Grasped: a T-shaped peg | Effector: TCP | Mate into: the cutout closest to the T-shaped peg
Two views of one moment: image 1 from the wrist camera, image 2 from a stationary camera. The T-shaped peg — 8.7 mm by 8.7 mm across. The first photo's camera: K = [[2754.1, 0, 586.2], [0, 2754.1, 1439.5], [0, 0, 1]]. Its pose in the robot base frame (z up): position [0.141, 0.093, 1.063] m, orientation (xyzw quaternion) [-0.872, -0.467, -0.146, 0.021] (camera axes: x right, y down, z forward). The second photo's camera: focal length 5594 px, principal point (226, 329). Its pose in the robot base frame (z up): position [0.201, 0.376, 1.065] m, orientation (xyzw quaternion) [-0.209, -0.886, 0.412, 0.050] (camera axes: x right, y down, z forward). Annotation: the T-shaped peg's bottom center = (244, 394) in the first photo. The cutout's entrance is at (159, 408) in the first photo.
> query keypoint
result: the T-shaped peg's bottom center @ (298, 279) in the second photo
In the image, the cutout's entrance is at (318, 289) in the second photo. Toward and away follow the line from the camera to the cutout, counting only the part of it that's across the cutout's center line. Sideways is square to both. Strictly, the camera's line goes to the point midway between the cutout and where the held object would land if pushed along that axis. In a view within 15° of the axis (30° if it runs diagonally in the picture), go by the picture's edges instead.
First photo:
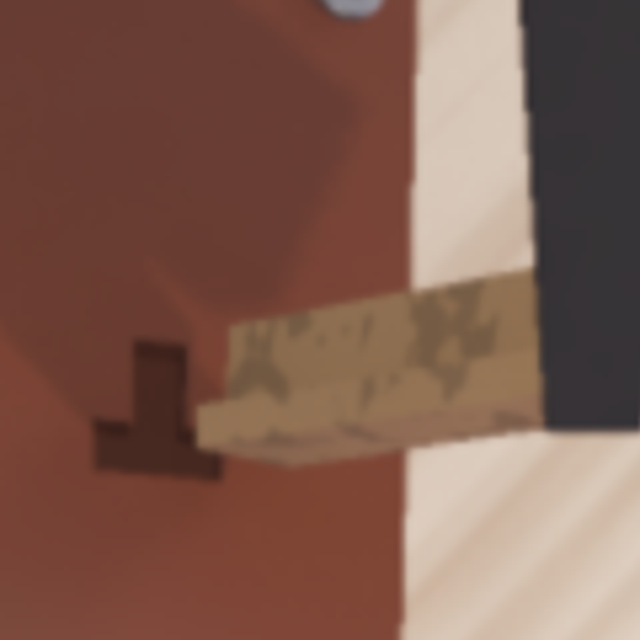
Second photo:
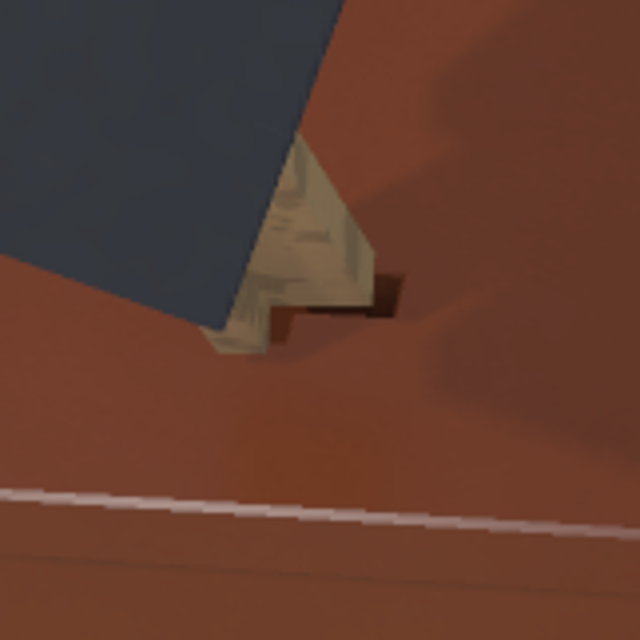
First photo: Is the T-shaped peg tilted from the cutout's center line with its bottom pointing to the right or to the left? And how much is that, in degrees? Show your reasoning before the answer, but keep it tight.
Bottom at (244, 394)
20 mm back along its center line: (439, 360)
If it were straight, that would be at (291, 313)
The difference has a component of 155.0 px to the right
At about 15.61 px/mm, that's 155.0 / 15.61 = 9.9 mm
Its back end leans asin(9.9 / 20) = 30° that way, so its bottom points to the left
Final answer: left, 30°
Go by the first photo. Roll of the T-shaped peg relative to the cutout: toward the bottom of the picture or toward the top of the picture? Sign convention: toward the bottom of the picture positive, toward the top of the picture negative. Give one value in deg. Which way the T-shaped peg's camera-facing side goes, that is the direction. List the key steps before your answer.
Across its bottom, its midline runs from (243, 457) to (245, 330)
Matched to the cutout, that would run from (241, 456) to (246, 331)
So it's rolled about 2° toward the bottom of the picture
Final answer: 2
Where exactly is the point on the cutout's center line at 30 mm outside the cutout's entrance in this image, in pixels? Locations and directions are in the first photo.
(219, 285)
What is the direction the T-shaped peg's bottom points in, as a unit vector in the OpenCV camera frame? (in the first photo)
[-0.74, -0.14, 0.66]
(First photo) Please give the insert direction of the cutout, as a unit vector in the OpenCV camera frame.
[-0.27, -0.10, 0.96]
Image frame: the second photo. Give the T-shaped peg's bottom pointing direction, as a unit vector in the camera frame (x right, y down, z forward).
[0.21, 0.29, 0.93]
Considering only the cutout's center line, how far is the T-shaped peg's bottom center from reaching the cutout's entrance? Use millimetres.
5.5 mm
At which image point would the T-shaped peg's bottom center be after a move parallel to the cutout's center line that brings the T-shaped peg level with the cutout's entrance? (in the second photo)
(305, 351)
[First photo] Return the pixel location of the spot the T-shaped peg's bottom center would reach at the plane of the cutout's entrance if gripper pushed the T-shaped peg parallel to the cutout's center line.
(232, 413)
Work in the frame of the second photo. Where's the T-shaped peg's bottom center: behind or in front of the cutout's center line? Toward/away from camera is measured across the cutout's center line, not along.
in front
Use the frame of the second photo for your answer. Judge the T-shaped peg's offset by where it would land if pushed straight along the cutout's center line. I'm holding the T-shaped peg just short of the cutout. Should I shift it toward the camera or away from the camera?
I should shift it away from the camera.
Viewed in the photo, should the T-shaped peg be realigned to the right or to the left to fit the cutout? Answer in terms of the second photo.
Right
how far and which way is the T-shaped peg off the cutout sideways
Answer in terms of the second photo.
1.1 mm left
